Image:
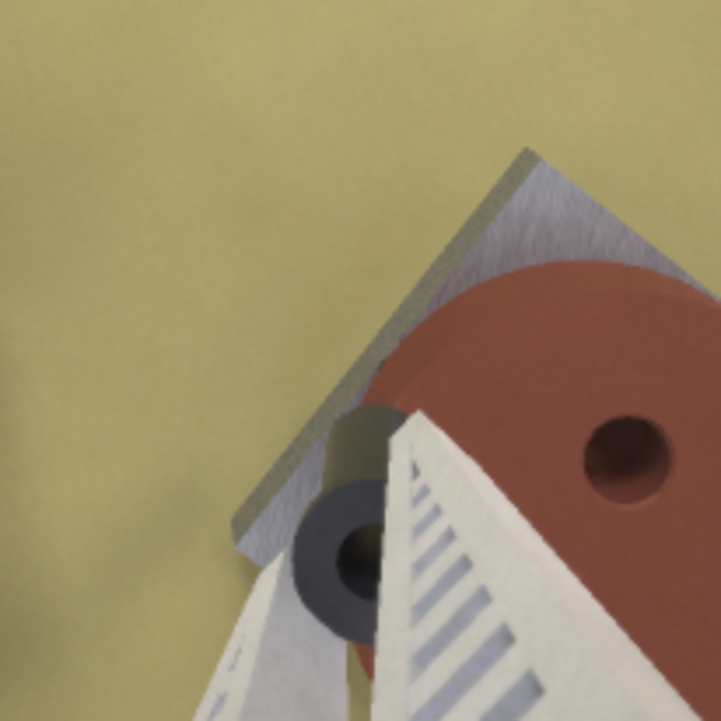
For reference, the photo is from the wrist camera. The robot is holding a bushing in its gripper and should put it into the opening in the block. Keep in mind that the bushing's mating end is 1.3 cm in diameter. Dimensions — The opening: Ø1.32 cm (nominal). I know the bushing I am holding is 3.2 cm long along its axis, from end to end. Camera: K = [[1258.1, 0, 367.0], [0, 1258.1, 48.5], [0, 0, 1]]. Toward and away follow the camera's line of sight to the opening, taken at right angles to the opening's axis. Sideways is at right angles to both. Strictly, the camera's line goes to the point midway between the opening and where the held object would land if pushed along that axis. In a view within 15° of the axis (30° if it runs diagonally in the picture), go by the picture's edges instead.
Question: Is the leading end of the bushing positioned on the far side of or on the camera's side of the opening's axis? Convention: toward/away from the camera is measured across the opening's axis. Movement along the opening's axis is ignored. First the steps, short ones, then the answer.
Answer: Tip at [375, 453], opening at [628, 462]
Gap along the axis ≈ 23.9 mm
Pushed straight in, it lands at [367, 396]
Its miss has a component of 168.6 px towards the camera
Scale that way ≈ 6.61 px/mm
Offset = 168.6 / 6.61 = 25.5 mm
So: camera's side
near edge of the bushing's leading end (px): [355, 407]
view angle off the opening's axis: 24 deg
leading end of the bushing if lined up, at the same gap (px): [674, 528]
